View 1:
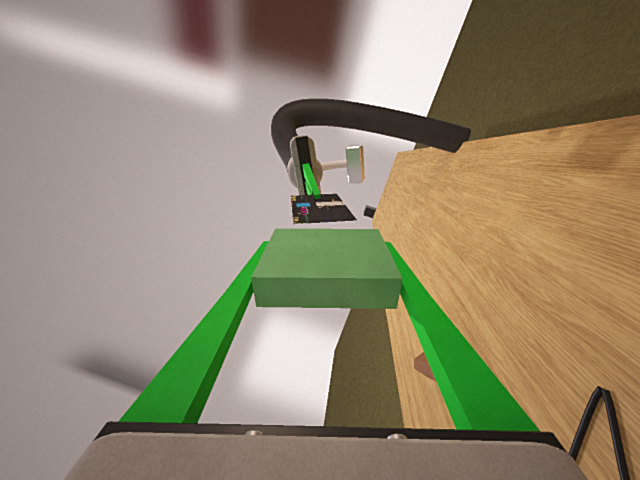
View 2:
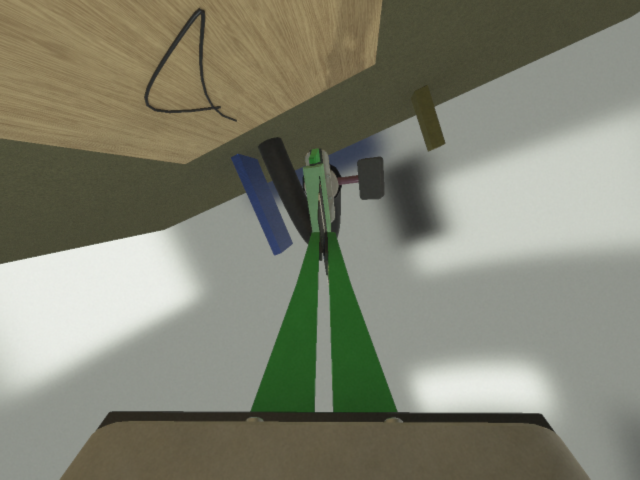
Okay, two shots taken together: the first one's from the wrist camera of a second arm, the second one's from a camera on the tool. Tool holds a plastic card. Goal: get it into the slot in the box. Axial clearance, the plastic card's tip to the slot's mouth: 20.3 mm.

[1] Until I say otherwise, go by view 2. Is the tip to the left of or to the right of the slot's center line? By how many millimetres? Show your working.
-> Tip at (323,208), slot at (322,202)
Gap along the axis ≈ 20.3 mm
Pushed straight in, it lands at (323,204)
Its miss has a component of 1.0 px to the right
Scale that way ≈ 0.95 px/mm
Offset = 1.0 / 0.95 = 1.1 mm
Answer: 1.1 mm right
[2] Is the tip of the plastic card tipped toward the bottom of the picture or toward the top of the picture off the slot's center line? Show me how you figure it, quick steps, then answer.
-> Tip at (323,208)
50 mm back along its center line: (323,231)
If it were straight, that would be at (322,221)
The difference has a component of 10.1 px toward the bottom of the picture
At about 1.24 px/mm, that's 10.1 / 1.24 = 8.1 mm
Its tail end leans asin(8.1 / 50) = 9° that way, so its tip points toward the top of the picture
Answer: Up
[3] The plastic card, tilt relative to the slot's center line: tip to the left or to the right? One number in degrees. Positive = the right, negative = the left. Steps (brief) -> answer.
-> Tip at (323,208)
50 mm back along its center line: (323,231)
If it were straight, that would be at (322,221)
The difference has a component of 1.0 px to the right
At about 1.29 px/mm, that's 1.0 / 1.29 = 0.8 mm
Its tail end leans asin(0.8 / 50) = 1° that way, so its tip points to the left
Answer: -1
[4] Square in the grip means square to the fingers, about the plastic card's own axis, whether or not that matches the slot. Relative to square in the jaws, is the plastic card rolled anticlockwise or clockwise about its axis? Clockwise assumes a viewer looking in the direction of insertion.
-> Anticlockwise
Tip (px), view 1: (325,221)
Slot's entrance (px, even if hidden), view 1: (328,233)
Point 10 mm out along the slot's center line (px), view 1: (327,227)
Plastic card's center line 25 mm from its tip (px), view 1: (321,212)
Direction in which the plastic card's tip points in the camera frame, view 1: [0.14, 0.44, -0.89]
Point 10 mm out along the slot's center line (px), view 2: (322,204)
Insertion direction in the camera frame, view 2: [0.02, -0.33, 0.94]
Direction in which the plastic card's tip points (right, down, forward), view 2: [0.01, -0.48, 0.88]
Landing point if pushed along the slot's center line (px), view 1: (325,232)
